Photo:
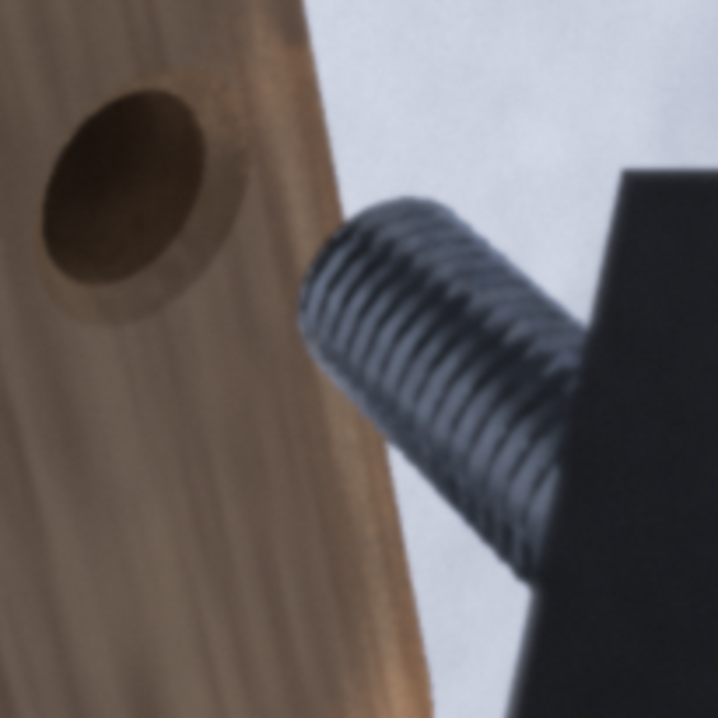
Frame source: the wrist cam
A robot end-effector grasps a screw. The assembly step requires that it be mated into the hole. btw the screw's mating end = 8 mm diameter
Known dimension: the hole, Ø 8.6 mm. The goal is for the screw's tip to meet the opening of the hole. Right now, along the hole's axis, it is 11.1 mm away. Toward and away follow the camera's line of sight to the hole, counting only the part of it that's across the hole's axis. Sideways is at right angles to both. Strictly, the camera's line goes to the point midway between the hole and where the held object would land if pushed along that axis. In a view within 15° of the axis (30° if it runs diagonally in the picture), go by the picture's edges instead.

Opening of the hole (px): [147, 196]
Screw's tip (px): [381, 281]
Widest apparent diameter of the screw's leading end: 198 px
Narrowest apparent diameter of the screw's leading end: 142 px
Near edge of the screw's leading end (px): [315, 248]
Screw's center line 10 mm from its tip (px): [505, 400]
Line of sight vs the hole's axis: 45.2°
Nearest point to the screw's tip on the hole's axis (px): [333, 275]
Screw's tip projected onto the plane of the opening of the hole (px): [198, 204]
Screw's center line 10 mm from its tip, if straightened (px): [568, 361]
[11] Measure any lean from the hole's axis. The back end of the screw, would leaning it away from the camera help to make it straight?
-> Yes
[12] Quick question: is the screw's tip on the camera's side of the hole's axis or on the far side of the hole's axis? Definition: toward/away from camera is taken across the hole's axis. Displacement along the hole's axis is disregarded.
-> Far side
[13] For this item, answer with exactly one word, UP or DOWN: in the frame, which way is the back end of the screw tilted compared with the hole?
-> DOWN
